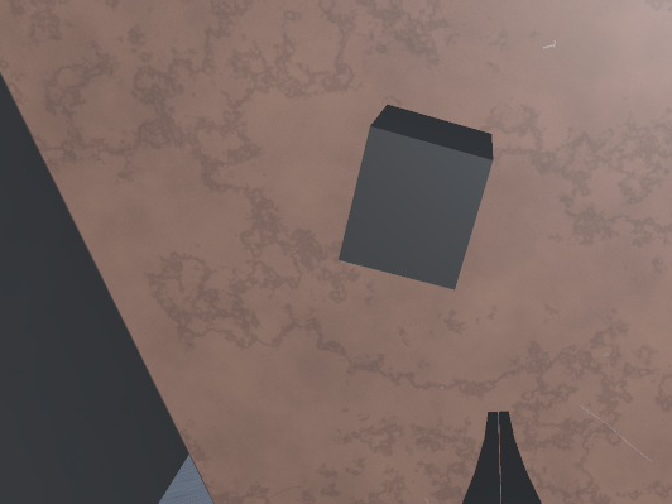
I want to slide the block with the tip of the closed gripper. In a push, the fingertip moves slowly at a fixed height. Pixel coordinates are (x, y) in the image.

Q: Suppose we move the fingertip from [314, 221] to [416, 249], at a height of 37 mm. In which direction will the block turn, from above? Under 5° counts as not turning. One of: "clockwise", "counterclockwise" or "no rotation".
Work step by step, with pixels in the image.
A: In the image, it goes mostly right.
The center of mass is at [419, 193]. Projected to the push's height, it's at [417, 198].
The push's line passes below the center of mass.
Pushing right, below the center of mass, turns it counterclockwise.
Answer: counterclockwise
